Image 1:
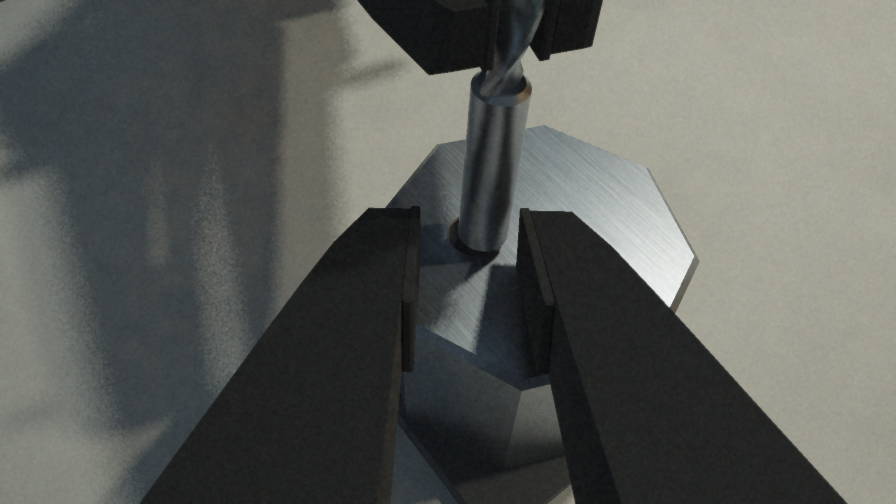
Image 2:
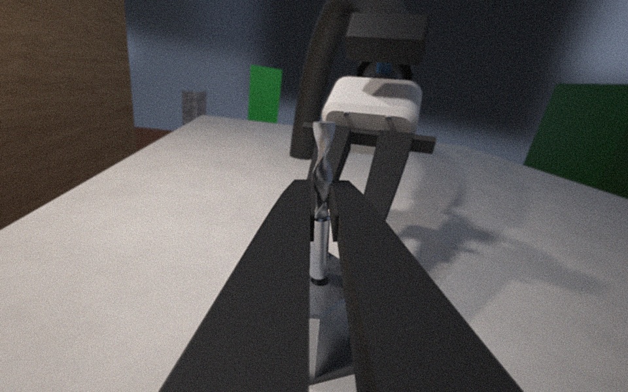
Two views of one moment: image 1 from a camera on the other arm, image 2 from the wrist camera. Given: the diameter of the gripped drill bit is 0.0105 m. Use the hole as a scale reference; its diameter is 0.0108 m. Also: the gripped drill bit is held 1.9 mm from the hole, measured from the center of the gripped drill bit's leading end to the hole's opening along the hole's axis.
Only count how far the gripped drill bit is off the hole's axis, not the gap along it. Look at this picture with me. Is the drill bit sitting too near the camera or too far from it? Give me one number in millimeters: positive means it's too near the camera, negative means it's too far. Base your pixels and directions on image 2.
-2.1 mm

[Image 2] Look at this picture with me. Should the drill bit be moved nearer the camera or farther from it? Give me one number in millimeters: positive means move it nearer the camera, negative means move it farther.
+2.1 mm

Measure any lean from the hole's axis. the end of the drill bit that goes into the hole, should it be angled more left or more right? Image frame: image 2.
left

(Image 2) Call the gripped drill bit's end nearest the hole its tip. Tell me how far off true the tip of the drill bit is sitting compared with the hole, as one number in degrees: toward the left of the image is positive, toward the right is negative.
-2°

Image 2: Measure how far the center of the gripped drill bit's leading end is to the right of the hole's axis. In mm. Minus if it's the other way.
-1.2

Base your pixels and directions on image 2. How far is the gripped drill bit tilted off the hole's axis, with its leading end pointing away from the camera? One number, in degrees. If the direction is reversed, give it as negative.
3
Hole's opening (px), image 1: (474, 233)
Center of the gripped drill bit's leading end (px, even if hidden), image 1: (482, 235)
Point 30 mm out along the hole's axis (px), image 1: (481, 136)
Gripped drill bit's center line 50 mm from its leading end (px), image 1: (507, 36)
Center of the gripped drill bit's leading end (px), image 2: (318, 274)
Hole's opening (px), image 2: (320, 279)
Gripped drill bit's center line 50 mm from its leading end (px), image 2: (321, 200)
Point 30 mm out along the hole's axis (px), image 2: (323, 236)
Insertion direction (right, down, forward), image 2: [-0.06, 0.92, 0.38]
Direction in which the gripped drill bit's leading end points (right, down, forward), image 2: [-0.02, 0.91, 0.42]
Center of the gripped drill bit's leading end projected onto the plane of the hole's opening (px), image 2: (318, 277)
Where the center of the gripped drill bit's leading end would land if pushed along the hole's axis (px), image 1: (482, 240)

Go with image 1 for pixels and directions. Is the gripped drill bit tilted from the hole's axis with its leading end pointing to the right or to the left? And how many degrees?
Left, 1 degree

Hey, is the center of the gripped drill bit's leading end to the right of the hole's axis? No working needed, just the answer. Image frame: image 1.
Yes

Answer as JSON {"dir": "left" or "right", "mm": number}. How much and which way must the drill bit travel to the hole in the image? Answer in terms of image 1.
{"dir": "left", "mm": 1.8}
